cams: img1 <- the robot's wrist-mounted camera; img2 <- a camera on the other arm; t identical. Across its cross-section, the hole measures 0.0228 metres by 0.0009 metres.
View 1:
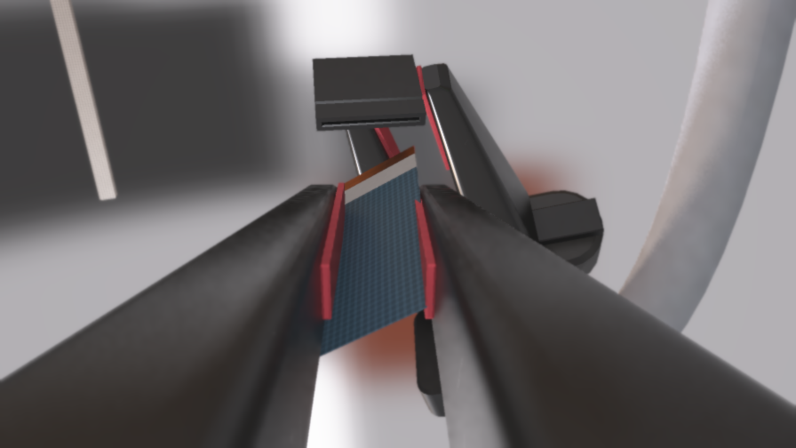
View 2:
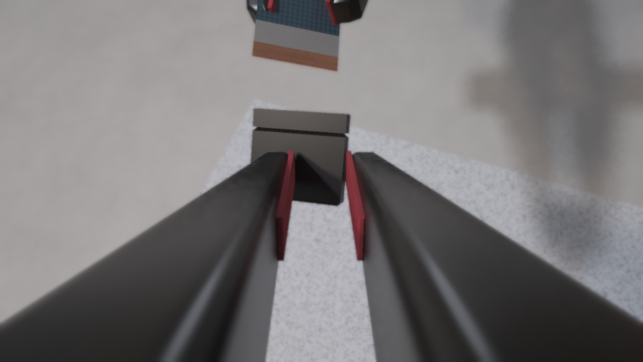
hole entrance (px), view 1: x=371, y=122
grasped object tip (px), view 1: x=371, y=169
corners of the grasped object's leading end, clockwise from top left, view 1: x=332, y=189, x=411, y=146, x=412, y=147, x=333, y=191
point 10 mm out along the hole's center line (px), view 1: x=375, y=151
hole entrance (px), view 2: x=301, y=111
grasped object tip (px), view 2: x=295, y=63
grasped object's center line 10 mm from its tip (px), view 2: x=298, y=28
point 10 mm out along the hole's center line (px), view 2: x=304, y=72
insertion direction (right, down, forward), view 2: [-0.07, 0.99, 0.11]
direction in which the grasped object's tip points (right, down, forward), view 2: [-0.06, 0.97, -0.22]
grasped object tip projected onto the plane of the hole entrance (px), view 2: x=292, y=110
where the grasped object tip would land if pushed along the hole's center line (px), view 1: x=366, y=134

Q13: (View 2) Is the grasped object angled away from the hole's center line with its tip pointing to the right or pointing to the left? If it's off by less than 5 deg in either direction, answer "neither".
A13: neither

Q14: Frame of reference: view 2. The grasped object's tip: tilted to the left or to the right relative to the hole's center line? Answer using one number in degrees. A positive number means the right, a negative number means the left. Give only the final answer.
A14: -1

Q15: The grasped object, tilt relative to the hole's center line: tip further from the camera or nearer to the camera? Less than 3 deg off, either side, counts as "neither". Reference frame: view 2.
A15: nearer

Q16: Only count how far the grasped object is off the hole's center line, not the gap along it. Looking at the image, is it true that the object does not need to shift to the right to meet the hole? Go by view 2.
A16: No

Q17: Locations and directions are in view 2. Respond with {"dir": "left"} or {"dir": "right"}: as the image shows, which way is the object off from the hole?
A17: {"dir": "left"}

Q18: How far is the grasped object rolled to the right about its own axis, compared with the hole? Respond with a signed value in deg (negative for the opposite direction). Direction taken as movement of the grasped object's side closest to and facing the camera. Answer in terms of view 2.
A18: 31

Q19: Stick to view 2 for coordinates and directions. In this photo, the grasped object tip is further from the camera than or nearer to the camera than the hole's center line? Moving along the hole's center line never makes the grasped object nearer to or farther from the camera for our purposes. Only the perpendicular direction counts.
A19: nearer

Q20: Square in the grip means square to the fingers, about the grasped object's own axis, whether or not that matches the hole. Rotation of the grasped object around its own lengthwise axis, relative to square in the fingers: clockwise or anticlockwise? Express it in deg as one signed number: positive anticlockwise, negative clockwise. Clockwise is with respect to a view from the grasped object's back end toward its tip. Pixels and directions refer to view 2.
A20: 31

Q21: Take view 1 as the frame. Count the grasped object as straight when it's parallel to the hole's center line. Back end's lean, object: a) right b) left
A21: b
